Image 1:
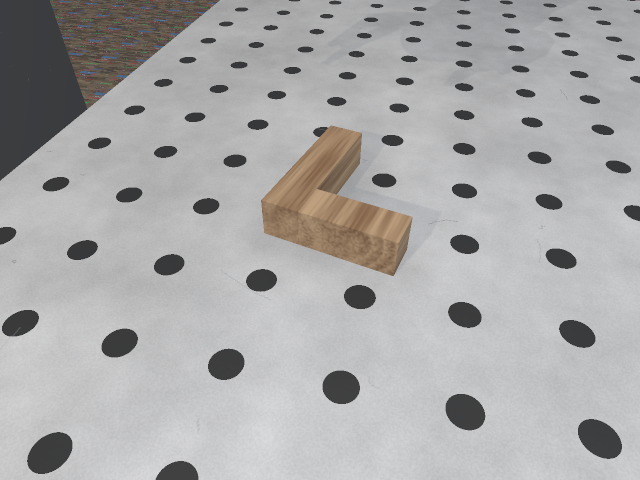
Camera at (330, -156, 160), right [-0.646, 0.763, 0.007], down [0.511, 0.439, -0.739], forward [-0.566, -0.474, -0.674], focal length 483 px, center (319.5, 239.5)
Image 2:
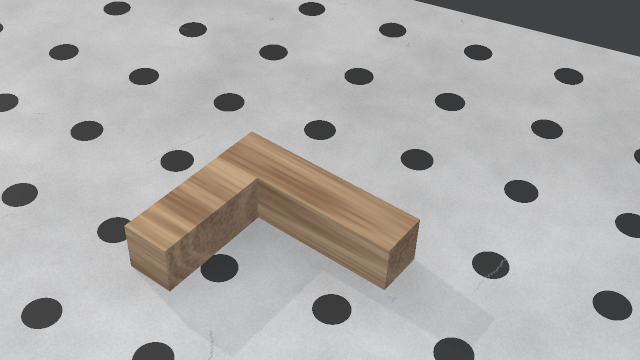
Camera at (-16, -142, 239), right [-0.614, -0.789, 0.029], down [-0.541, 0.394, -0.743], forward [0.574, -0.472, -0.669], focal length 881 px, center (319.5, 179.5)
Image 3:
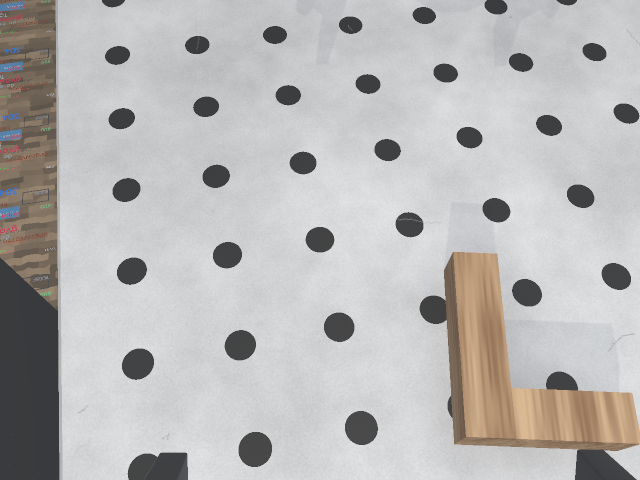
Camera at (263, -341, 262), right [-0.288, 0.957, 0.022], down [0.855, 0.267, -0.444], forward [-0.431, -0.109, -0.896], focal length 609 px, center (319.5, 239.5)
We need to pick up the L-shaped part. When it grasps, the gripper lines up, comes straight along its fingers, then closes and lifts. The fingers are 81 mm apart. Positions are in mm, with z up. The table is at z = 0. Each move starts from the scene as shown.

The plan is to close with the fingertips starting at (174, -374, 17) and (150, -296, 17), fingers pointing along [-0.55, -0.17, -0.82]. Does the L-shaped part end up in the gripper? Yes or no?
No

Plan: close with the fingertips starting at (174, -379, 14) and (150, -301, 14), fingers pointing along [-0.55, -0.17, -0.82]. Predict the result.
A finger hits the L-shaped part on the way in.

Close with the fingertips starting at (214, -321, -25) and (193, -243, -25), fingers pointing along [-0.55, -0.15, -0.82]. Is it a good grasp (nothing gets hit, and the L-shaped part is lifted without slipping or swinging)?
No.

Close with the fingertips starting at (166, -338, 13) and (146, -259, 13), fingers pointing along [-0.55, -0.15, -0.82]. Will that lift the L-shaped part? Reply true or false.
true

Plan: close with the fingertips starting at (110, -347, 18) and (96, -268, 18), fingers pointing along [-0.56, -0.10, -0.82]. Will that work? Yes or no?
No

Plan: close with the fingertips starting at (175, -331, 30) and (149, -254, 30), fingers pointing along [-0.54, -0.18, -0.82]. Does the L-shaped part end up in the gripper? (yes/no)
no
